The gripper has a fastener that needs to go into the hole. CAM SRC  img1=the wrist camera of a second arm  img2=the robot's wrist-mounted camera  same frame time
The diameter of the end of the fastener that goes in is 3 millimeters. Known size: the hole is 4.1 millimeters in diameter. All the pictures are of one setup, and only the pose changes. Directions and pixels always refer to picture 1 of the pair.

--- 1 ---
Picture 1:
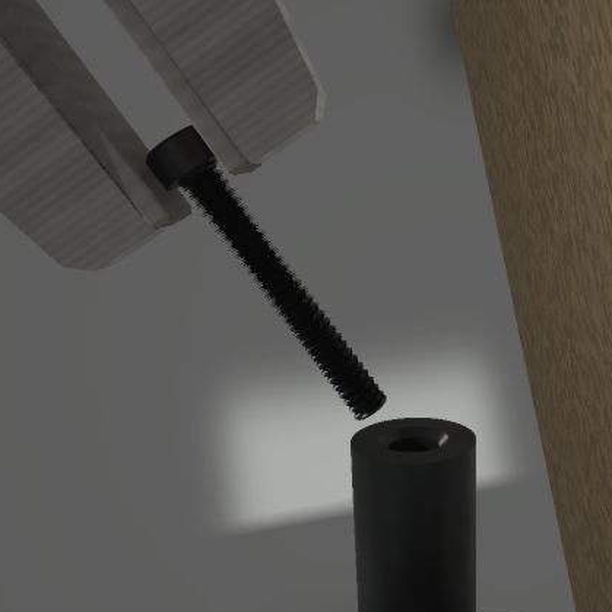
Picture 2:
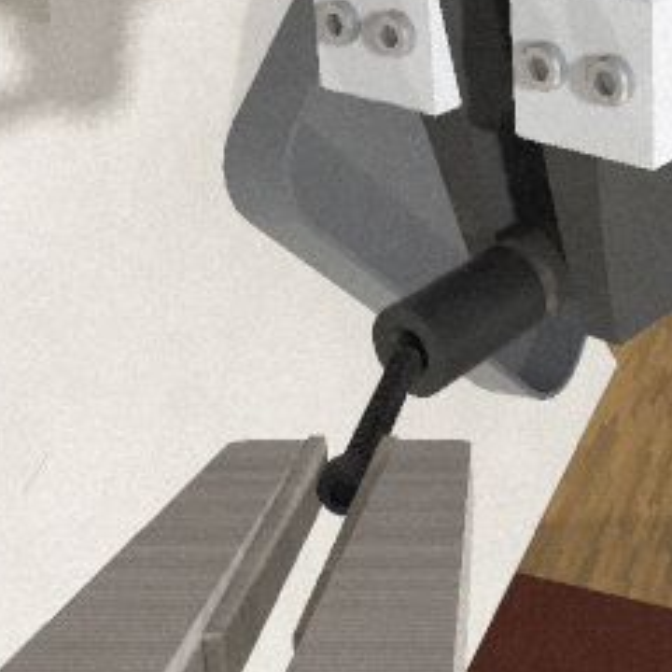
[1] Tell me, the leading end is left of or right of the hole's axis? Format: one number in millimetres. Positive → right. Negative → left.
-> -3

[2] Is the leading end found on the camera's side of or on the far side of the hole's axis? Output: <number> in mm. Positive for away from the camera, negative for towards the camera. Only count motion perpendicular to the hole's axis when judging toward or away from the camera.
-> -2

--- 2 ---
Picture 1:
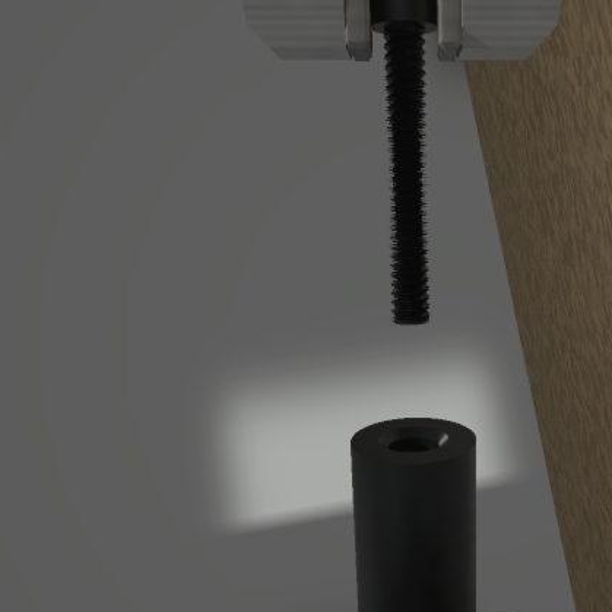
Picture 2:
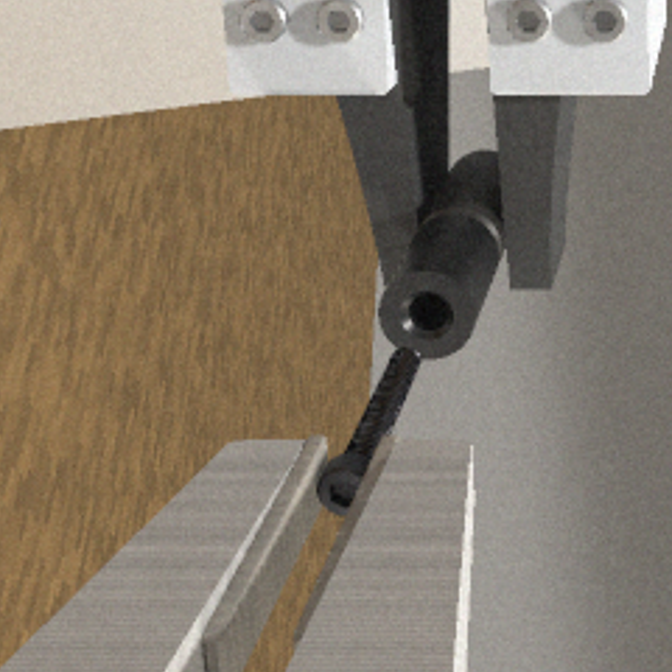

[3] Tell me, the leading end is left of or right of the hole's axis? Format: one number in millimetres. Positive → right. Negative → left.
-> 0

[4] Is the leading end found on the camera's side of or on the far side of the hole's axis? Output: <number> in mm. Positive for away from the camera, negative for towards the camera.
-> 0
